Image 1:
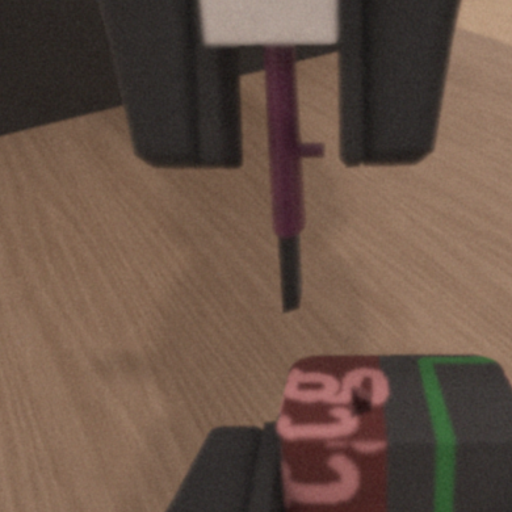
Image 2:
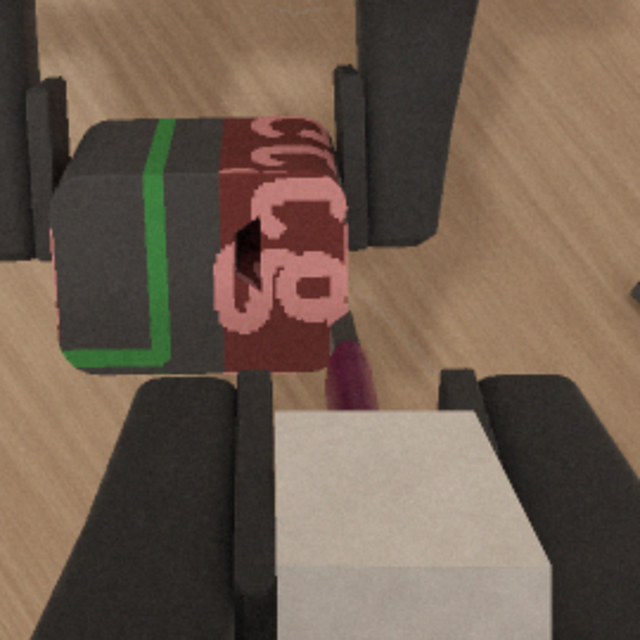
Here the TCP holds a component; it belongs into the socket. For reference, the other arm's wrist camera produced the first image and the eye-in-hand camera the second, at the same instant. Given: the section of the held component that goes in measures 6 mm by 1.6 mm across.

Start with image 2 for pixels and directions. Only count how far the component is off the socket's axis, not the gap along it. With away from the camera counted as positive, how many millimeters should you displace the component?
-3 mm
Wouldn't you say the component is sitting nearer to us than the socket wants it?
No
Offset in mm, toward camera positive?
-3 mm
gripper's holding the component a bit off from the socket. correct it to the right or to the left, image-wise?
to the left
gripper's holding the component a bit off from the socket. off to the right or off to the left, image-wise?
to the right
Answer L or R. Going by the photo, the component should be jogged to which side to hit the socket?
L
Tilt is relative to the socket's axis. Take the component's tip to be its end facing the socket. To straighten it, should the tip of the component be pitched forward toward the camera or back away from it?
The tip should be pitched forward toward the camera.
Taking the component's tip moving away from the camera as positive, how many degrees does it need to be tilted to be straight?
-11°
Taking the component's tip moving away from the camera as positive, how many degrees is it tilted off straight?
11°
